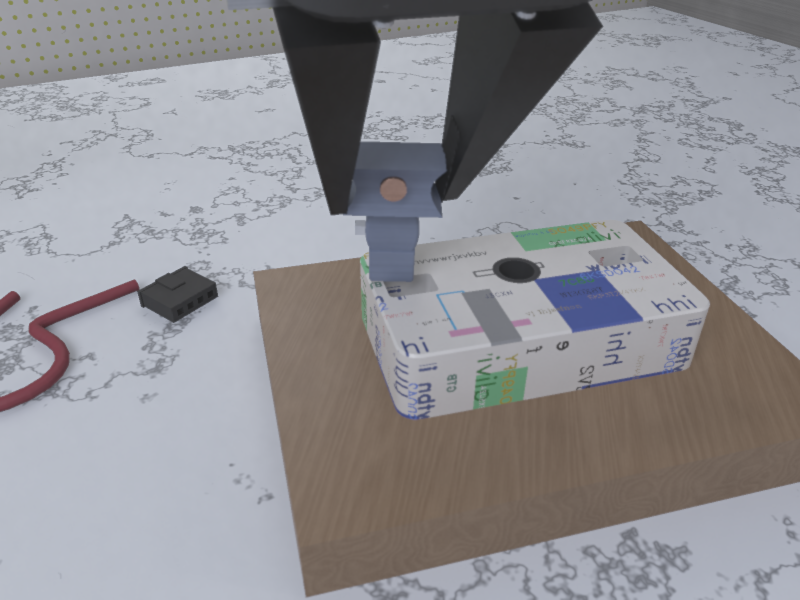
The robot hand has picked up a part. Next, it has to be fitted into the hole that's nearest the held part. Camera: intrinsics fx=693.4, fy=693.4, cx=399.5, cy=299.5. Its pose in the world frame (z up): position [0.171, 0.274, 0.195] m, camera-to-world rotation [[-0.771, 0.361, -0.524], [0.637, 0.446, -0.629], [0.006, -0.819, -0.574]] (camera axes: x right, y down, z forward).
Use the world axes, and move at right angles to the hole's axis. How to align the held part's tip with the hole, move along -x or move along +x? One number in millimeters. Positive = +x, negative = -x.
-2.6
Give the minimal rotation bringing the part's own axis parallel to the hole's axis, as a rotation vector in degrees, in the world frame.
[6, -3, 0]
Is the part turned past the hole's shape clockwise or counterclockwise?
clockwise
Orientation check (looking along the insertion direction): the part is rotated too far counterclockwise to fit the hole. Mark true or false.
False
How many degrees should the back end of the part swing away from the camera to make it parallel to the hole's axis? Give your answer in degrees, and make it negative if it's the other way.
6.2
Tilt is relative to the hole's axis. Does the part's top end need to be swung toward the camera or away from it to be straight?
The top end needs to be swung away from the camera.
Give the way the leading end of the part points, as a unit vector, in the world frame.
[-0.05, -0.10, -0.99]
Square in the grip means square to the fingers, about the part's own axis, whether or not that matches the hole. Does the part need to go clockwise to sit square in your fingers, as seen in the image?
No
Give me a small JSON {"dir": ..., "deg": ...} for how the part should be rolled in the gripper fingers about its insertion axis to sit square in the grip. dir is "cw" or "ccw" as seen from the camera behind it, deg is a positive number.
{"dir": "ccw", "deg": 16.6}
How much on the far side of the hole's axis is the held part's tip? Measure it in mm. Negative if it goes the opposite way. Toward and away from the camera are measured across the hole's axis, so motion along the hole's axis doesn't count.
4.5
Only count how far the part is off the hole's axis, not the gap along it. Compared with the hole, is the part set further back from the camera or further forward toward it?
Further back
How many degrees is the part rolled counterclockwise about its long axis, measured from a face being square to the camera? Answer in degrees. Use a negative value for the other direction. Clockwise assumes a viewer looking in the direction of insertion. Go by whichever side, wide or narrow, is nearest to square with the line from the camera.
0.2
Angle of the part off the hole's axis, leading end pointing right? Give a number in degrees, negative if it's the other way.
-1.2
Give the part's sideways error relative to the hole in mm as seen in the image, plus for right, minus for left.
-7.2 mm
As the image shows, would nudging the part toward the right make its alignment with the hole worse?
No
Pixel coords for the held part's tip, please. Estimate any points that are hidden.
[391, 273]
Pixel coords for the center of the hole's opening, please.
[410, 285]
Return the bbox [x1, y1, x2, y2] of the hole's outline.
[382, 272, 439, 297]
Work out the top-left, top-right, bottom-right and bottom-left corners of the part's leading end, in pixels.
[370, 264], [412, 265], [412, 281], [370, 280]
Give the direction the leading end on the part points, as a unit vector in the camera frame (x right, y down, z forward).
[-0.03, 0.75, 0.66]
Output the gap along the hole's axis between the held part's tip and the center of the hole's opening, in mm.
2.2 mm
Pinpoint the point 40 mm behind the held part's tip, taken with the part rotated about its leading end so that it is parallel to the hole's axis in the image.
[391, 173]
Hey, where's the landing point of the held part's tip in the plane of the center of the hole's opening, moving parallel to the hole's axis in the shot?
[391, 278]
